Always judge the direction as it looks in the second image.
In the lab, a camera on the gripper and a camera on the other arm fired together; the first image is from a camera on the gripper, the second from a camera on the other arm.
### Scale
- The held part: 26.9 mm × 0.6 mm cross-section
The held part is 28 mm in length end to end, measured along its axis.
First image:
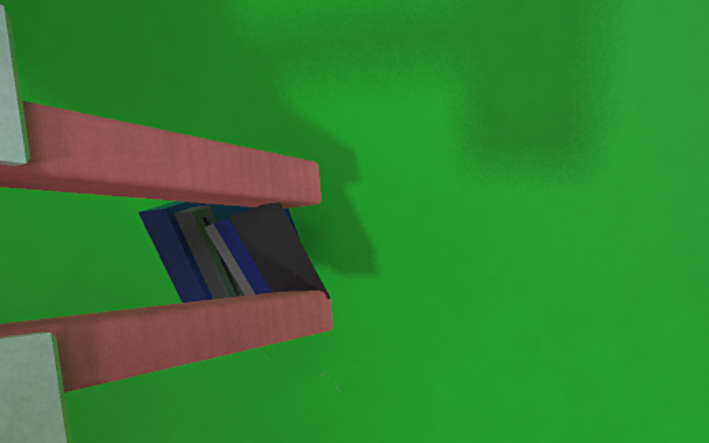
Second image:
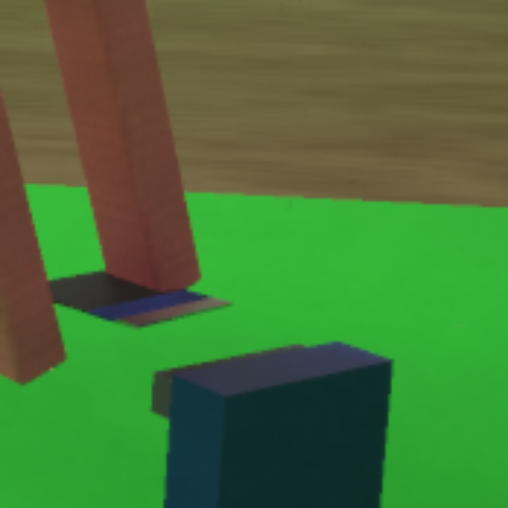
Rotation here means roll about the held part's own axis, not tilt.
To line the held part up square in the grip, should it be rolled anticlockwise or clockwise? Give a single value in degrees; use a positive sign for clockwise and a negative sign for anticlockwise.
-21.1
